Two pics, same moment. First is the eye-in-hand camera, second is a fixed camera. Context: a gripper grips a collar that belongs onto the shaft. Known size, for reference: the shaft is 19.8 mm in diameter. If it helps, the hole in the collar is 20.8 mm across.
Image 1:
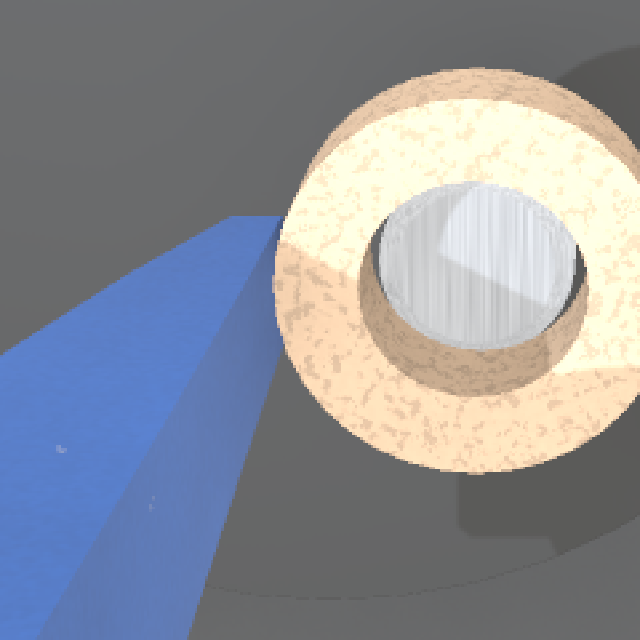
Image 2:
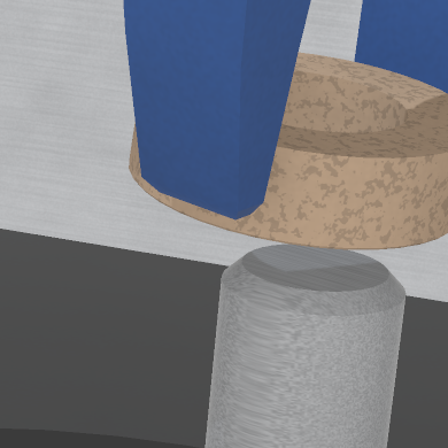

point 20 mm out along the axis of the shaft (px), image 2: (335, 87)
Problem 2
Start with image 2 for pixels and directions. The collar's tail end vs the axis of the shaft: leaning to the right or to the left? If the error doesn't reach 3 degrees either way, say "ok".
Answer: right
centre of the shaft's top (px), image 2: (315, 267)
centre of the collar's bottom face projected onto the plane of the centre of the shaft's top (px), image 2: (286, 255)
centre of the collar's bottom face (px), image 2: (293, 188)
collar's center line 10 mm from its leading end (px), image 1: (473, 290)
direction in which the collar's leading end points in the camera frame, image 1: [0.00, -0.23, 0.97]
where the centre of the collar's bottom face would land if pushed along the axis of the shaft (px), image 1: (485, 226)
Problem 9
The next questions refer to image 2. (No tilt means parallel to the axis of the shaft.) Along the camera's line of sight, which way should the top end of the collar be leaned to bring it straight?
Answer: Away from the camera
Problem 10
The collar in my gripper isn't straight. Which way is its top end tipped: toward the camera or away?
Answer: Toward the camera.
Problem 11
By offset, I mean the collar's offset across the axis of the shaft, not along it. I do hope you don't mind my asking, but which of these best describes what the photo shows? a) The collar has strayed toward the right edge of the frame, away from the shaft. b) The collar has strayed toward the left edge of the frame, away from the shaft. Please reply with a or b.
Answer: b
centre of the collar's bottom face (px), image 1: (480, 249)
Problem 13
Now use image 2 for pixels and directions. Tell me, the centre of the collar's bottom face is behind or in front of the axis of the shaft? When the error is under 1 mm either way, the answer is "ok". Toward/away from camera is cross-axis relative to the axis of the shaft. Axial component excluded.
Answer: behind
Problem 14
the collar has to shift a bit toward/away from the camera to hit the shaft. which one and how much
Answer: toward, 3 mm
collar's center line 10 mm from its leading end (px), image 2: (309, 100)
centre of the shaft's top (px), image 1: (475, 267)
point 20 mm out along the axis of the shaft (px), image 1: (460, 335)
